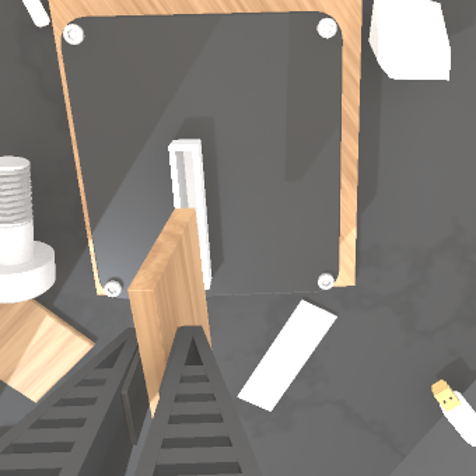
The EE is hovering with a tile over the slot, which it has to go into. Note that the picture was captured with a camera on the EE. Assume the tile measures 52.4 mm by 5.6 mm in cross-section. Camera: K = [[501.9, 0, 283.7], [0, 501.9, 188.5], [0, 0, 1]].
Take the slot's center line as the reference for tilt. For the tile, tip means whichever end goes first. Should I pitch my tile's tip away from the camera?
Yes.

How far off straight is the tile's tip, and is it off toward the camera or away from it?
7°, toward the camera

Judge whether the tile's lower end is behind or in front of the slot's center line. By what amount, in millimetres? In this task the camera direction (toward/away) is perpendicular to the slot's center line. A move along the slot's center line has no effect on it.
Behind, 4 mm

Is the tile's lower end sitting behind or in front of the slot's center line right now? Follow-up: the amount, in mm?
Behind, 4 mm

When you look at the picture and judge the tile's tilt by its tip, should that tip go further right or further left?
The tip should go further left.

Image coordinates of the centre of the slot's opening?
(190, 221)

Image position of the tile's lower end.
(195, 285)

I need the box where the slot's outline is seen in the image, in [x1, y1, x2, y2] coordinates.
[174, 150, 203, 285]

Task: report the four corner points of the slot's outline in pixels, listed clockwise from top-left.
(174, 150), (192, 150), (203, 285), (188, 285)

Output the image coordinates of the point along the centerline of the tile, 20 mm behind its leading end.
(178, 330)

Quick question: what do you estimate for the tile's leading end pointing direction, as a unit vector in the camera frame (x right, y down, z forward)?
[0.06, -0.41, 0.91]

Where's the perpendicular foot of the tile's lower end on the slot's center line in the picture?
(172, 267)

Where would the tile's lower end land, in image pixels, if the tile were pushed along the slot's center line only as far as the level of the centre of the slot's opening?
(208, 237)

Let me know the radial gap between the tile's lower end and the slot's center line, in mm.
9 mm
